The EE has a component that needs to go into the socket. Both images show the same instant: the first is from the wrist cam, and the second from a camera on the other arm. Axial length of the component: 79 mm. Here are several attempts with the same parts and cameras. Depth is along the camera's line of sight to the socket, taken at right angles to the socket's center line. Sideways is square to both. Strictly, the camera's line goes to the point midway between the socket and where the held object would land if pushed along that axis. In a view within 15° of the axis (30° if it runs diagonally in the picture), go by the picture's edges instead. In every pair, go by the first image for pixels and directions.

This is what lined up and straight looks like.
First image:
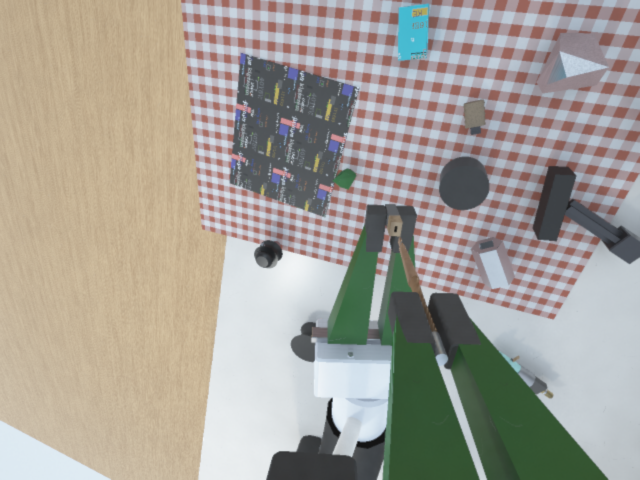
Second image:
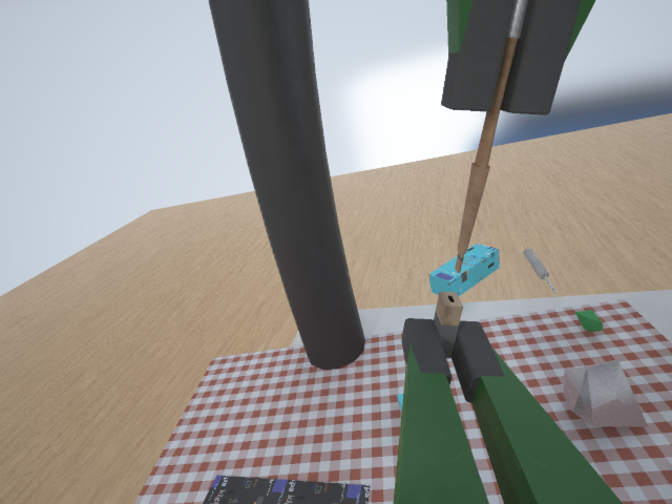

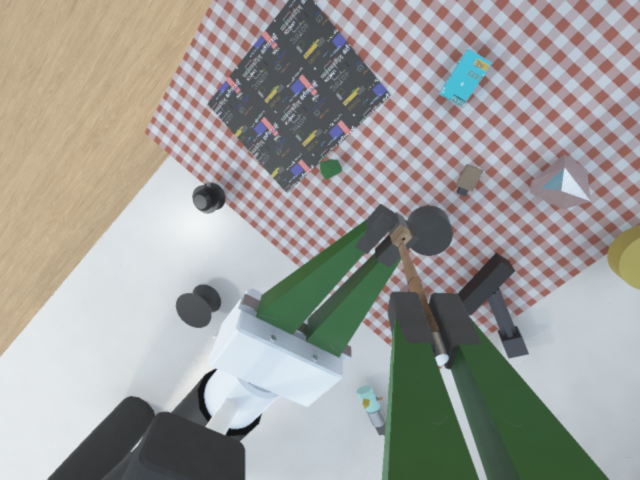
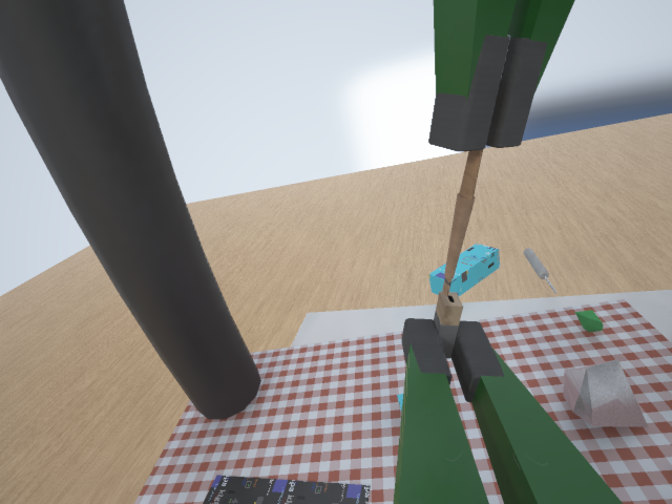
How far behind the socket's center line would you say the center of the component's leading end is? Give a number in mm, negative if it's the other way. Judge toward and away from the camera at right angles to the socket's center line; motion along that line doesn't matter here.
-2

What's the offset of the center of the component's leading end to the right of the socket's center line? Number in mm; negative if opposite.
-1
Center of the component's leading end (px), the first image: (399, 240)

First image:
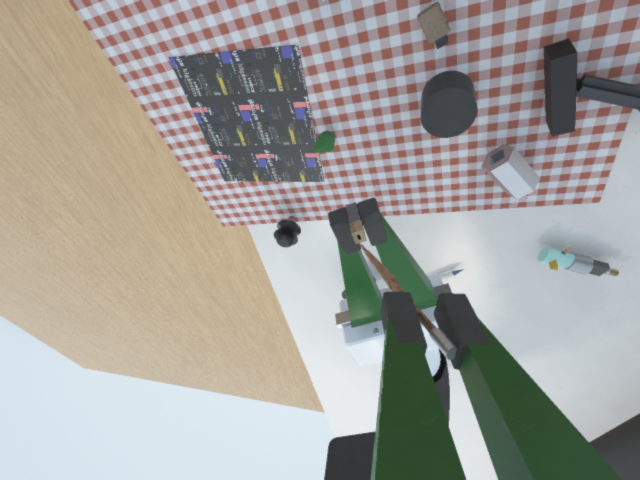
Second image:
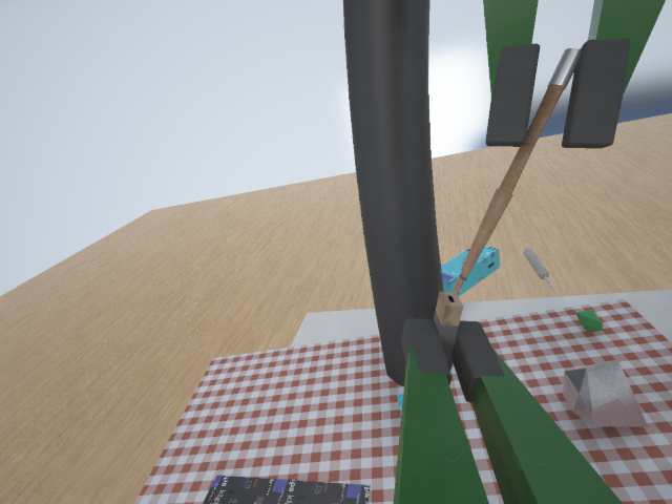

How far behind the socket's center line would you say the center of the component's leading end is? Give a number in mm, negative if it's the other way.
2

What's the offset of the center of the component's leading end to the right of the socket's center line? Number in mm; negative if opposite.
0
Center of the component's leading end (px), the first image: (362, 246)

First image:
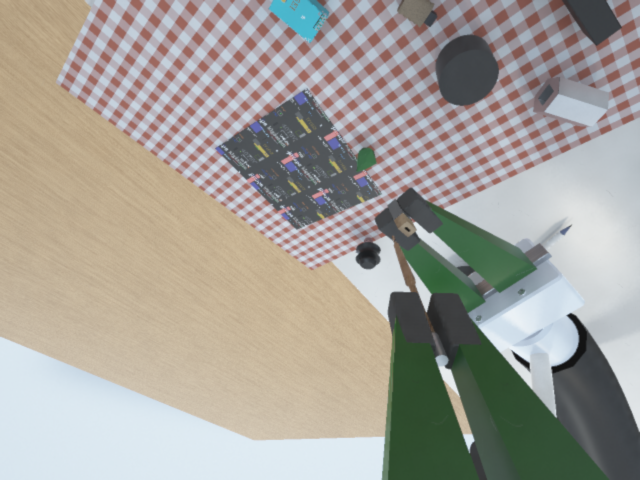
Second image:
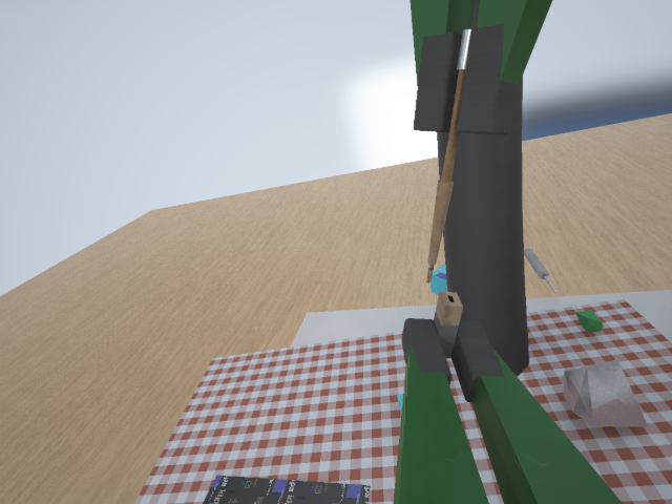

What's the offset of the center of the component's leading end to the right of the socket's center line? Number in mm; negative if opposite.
-9
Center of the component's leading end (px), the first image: (393, 238)

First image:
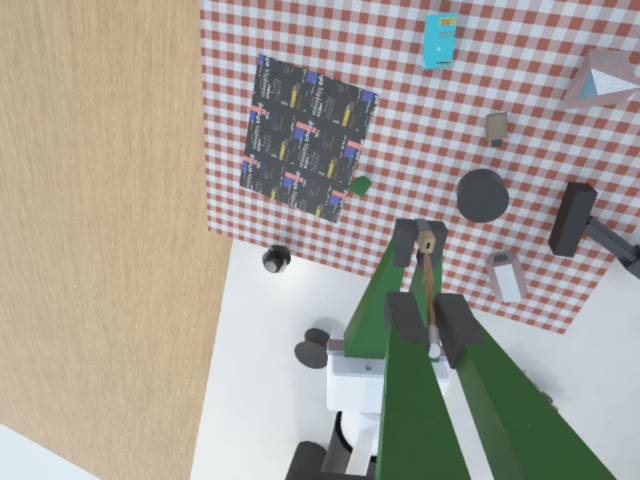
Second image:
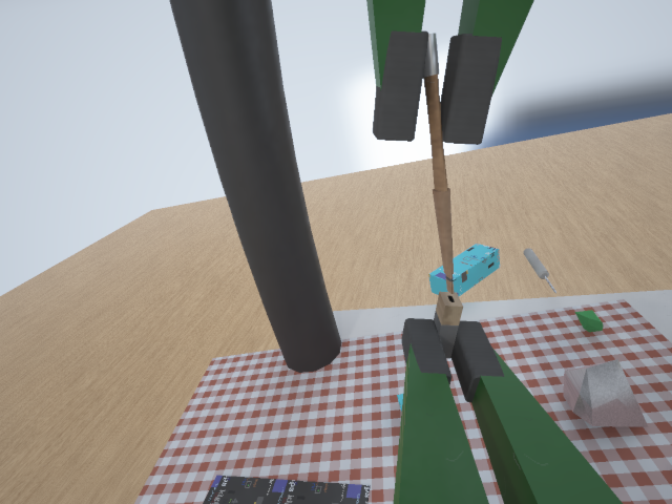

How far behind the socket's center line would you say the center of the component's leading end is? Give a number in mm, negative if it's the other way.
1

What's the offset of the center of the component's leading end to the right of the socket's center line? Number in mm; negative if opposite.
-2
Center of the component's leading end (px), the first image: (426, 252)

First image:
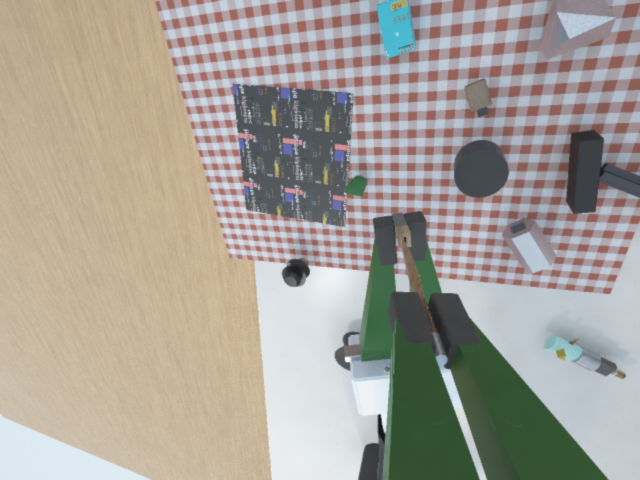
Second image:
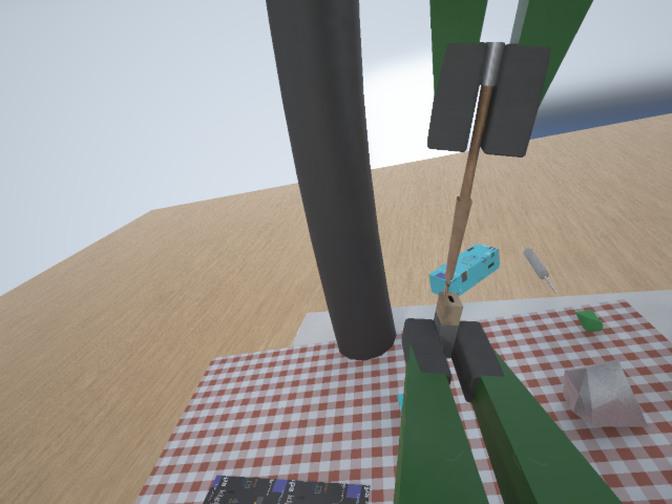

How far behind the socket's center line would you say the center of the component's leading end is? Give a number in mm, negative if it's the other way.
-2

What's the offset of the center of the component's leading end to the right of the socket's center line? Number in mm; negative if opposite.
-1
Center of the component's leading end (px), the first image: (401, 238)
